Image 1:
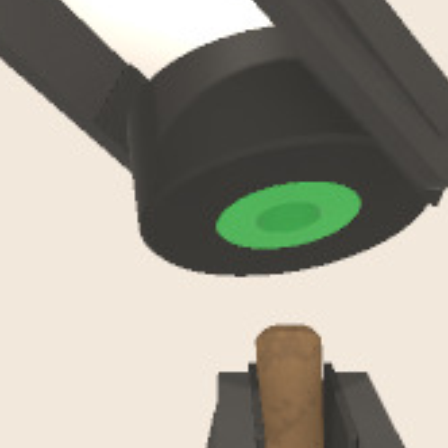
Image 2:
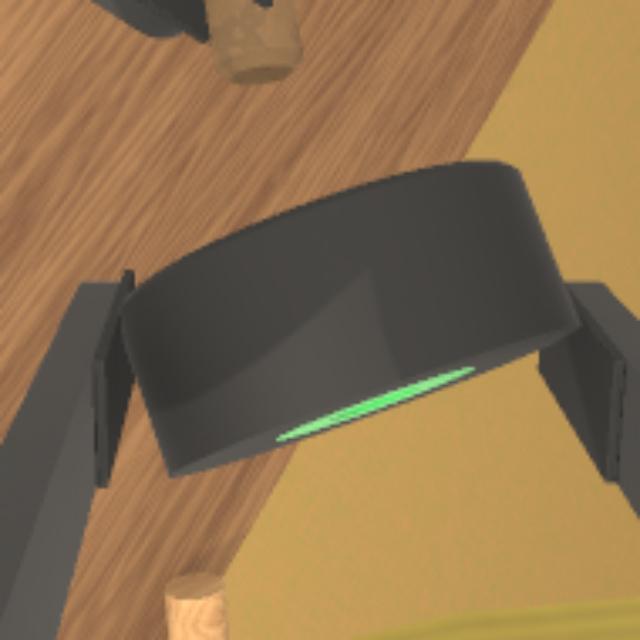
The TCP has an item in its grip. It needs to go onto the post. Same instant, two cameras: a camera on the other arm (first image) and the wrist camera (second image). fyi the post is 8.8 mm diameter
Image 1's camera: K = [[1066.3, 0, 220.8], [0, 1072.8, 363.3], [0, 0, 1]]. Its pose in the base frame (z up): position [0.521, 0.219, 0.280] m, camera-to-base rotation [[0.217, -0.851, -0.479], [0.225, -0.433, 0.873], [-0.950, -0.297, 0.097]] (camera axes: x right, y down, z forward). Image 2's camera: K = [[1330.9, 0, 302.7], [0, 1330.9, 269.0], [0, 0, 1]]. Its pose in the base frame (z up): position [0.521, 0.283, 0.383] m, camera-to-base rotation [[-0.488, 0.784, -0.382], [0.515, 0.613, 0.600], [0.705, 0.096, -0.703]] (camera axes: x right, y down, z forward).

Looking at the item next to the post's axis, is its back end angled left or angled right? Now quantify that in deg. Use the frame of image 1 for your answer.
8° left
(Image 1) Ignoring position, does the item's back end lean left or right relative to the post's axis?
Left
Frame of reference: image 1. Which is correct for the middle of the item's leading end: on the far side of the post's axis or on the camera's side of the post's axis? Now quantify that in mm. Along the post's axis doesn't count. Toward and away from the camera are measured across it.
4 mm to the far side
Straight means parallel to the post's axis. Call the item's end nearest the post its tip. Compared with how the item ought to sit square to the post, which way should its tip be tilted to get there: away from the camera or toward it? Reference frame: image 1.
Away from the camera
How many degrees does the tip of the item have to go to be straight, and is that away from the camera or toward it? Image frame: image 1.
6°, away from the camera
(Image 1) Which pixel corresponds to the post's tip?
(288, 329)
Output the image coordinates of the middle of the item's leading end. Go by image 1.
(288, 217)
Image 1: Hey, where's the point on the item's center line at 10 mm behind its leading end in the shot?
(277, 154)
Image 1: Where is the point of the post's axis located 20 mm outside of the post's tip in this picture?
(286, 186)
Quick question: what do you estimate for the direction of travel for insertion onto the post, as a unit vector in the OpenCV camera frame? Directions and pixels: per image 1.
[0.00, 0.98, -0.19]
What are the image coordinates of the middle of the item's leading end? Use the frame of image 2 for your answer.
(317, 244)
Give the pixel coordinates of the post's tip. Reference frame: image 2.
(261, 75)
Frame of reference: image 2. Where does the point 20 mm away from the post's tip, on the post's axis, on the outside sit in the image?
(294, 274)
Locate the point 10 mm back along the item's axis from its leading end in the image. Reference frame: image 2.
(351, 339)
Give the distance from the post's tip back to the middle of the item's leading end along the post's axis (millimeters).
17
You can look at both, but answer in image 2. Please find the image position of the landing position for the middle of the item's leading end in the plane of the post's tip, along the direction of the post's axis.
(290, 80)
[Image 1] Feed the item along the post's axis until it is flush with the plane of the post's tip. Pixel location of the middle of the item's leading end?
(290, 336)
